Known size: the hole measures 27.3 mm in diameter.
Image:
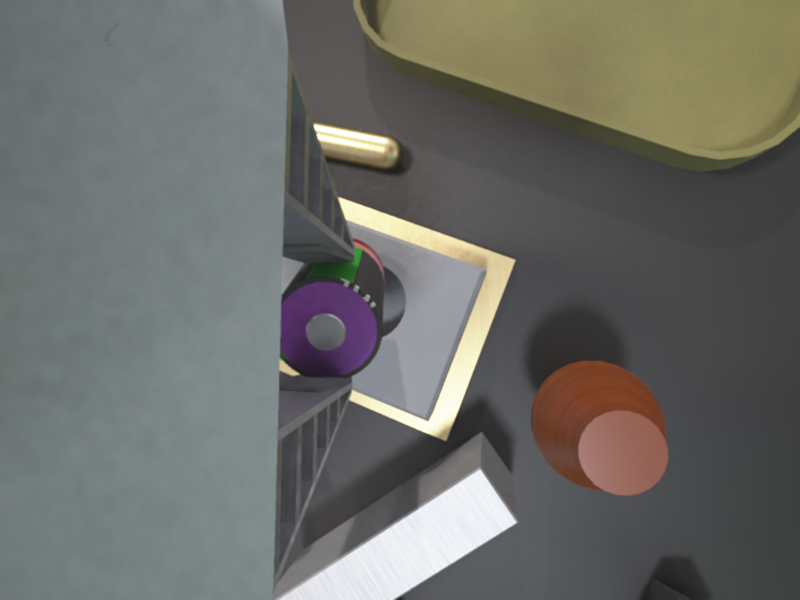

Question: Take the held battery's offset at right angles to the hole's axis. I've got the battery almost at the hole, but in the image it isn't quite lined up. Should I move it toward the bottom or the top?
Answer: bottom
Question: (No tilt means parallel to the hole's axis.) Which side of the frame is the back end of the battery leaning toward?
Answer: Right
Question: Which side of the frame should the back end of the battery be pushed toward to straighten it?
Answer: Left
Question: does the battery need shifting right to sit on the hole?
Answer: yes
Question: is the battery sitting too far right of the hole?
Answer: no
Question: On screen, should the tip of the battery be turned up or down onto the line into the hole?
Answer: down
